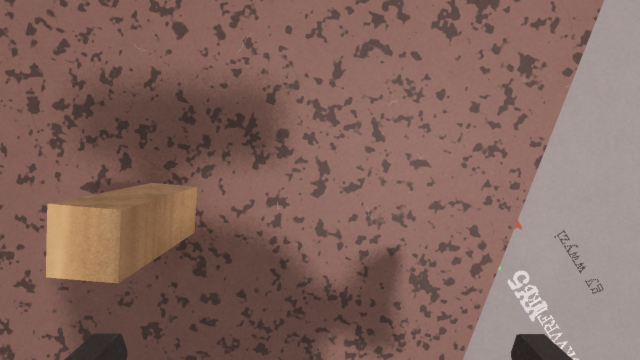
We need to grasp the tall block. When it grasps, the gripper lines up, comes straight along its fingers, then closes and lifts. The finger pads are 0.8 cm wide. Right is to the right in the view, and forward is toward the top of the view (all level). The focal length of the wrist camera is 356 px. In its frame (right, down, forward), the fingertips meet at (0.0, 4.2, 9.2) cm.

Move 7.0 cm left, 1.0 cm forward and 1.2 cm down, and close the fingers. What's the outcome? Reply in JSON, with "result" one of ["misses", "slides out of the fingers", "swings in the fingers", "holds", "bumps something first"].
{"result": "misses"}

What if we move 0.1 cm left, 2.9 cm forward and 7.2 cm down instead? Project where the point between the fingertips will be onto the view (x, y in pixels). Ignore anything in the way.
(316, 196)

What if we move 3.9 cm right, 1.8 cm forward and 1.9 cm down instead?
(446, 254)

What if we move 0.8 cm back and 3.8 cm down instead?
(319, 308)
